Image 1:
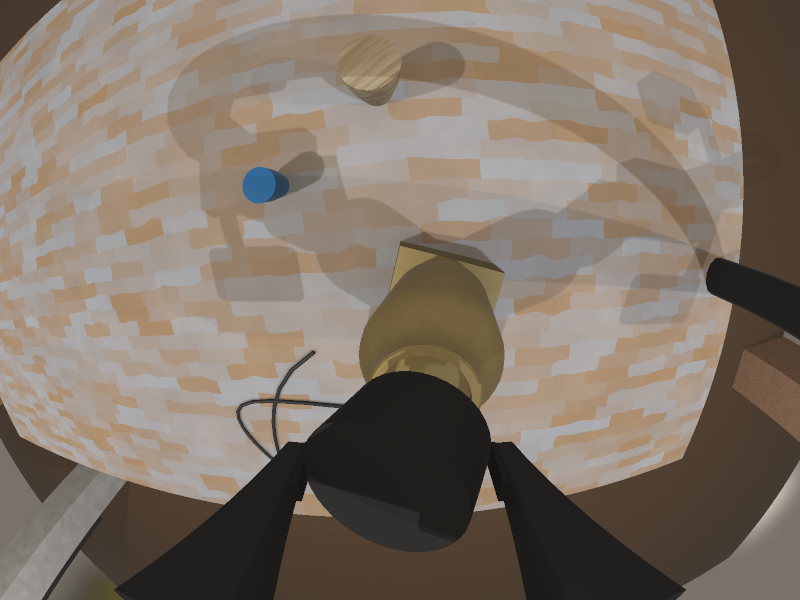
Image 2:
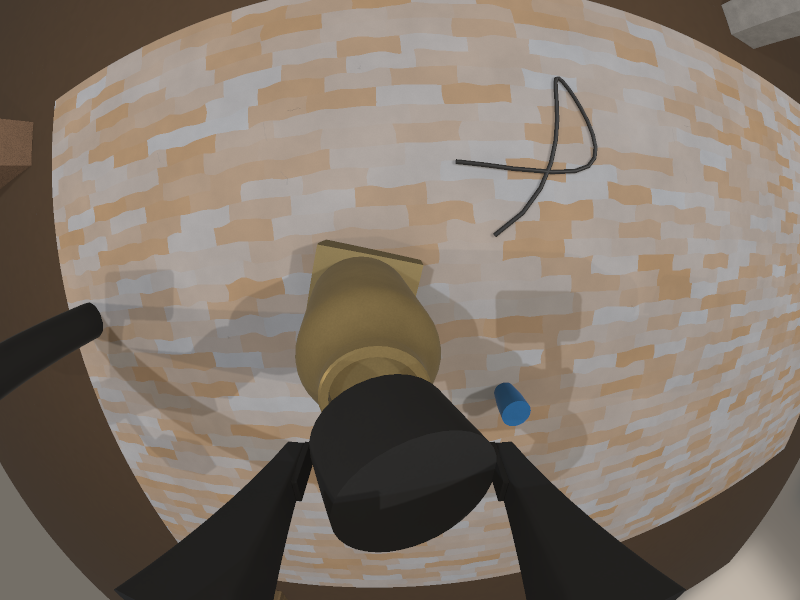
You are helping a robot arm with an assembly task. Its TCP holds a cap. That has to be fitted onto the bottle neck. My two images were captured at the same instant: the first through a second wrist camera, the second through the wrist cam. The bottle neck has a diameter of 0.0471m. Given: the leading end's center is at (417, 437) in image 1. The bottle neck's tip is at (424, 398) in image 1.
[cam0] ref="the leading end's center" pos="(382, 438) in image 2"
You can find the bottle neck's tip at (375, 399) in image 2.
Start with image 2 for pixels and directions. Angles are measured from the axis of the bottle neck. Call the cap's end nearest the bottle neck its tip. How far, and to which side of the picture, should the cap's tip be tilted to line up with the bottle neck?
13° to the right
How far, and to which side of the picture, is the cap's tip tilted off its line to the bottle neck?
13° to the left
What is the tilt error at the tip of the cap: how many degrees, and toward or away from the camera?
3° toward the camera
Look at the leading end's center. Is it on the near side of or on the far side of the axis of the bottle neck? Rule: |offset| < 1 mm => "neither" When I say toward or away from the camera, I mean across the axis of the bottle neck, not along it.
neither
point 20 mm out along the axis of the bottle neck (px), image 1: (418, 427)
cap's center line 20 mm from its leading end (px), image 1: (394, 473)
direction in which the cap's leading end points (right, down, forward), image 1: [0.38, -0.23, 0.90]
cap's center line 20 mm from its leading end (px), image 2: (405, 477)
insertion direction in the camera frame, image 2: [-0.16, -0.29, 0.95]
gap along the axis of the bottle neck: 2.52 cm
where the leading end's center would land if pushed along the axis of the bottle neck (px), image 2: (375, 398)
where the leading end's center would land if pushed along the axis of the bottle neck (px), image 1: (424, 399)
